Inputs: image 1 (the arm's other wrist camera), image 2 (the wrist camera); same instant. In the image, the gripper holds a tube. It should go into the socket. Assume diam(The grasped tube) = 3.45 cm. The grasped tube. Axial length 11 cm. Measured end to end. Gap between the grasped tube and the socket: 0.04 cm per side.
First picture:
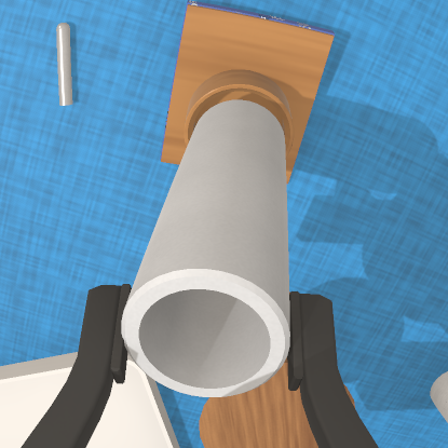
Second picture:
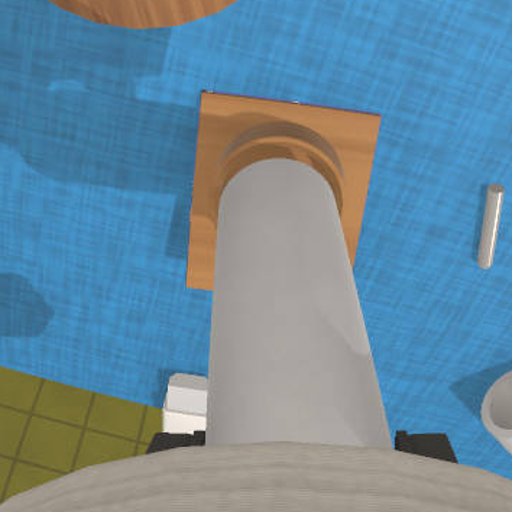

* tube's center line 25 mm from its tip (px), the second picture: [281, 256]

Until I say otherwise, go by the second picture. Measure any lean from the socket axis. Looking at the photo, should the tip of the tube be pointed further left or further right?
It should be pointed further right.

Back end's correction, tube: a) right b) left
b

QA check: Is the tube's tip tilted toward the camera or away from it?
The tip is tilted 5.0° toward the camera.
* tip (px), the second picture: [277, 212]
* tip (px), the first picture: [238, 143]

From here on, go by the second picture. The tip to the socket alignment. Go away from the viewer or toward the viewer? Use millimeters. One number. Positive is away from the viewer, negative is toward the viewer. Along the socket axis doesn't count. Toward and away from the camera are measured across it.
+0.1
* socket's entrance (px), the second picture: [277, 203]
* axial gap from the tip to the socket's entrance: 7.0 mm
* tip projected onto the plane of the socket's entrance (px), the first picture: [238, 135]

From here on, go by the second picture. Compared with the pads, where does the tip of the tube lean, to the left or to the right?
left
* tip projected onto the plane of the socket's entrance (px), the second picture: [278, 203]
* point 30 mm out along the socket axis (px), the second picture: [273, 245]
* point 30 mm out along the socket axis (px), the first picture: [239, 174]
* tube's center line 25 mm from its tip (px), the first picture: [233, 170]
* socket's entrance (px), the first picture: [239, 135]

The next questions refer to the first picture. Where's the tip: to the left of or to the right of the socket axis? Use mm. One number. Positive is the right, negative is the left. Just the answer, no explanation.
-0.2
